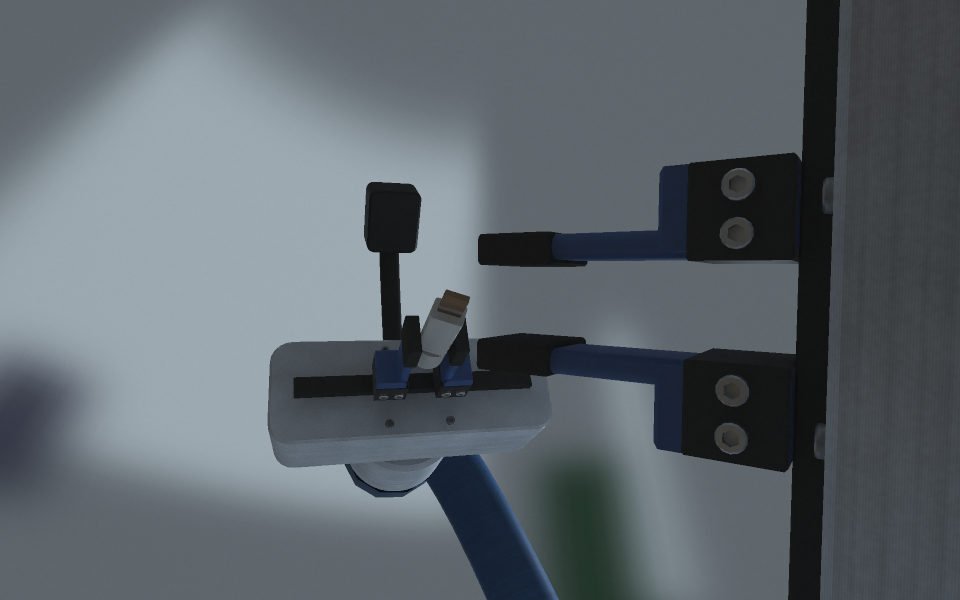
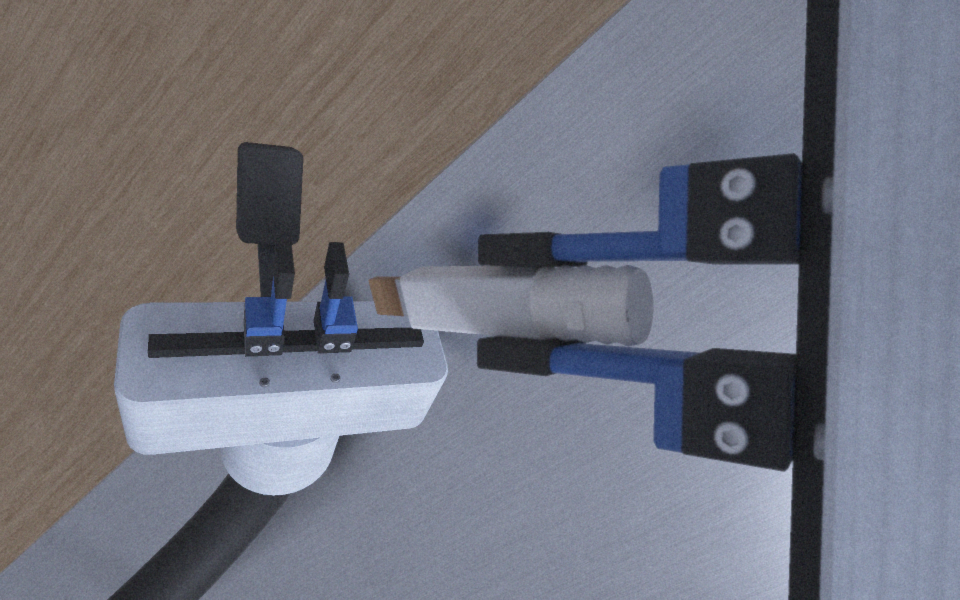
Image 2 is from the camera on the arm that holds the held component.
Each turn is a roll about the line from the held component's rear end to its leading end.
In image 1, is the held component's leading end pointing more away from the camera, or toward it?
Toward
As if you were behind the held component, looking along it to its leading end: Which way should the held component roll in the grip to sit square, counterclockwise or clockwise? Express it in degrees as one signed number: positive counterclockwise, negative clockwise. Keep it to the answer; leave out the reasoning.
-18.9
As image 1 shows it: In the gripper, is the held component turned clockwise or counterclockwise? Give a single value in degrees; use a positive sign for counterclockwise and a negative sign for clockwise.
-18.9
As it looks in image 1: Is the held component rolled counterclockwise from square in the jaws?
No
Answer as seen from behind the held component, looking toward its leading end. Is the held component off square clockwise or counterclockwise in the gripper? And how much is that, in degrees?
18.9° counterclockwise
